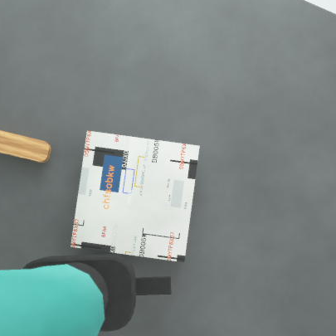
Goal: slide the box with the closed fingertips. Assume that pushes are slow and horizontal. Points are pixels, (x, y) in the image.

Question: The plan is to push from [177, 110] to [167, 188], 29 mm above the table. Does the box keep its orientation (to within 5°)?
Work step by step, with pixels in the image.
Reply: In the image, it goes mostly down.
The center of mass is at [136, 197].
The push's line passes right of the center of mass.
Pushing down, right of the center of mass, turns it clockwise.
Answer: No
